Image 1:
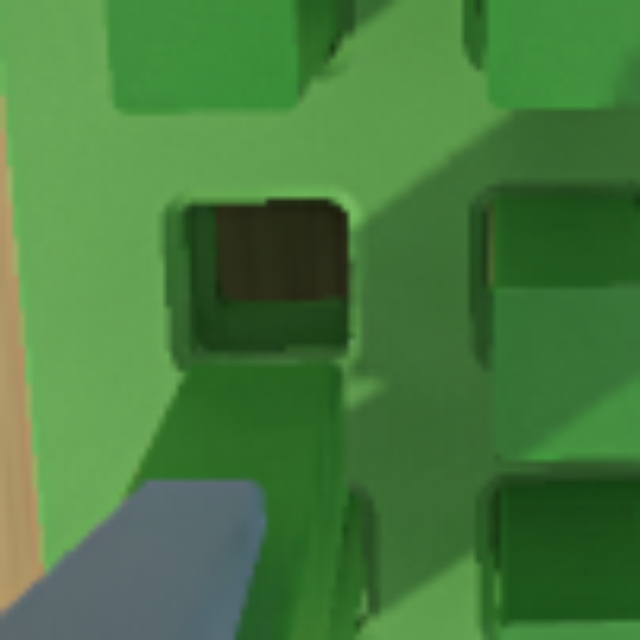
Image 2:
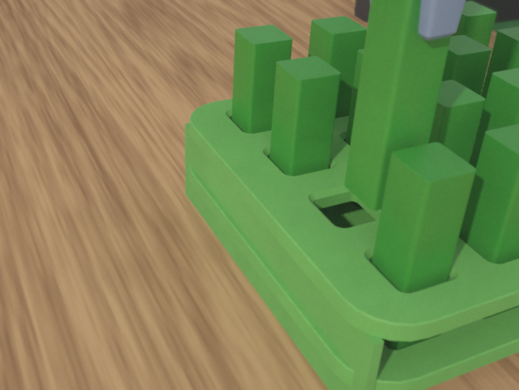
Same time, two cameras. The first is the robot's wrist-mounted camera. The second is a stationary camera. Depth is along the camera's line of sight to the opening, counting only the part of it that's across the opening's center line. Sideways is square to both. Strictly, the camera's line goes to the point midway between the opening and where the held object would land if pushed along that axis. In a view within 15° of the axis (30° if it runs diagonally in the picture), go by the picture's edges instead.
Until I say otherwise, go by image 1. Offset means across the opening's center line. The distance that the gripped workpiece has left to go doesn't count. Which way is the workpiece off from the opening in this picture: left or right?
right
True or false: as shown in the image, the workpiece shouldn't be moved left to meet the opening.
False
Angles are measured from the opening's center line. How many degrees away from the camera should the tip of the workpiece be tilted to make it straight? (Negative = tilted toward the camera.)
-2°
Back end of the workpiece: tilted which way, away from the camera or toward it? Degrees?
Toward the camera, 2°
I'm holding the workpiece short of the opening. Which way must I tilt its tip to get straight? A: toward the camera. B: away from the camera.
A
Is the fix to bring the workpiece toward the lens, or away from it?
Toward the lens, 11.3 mm.
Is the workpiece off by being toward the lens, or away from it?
Away from the lens, 11.3 mm.
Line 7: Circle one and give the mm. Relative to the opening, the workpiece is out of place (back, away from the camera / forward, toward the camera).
Back, away from the camera, 11.3 mm
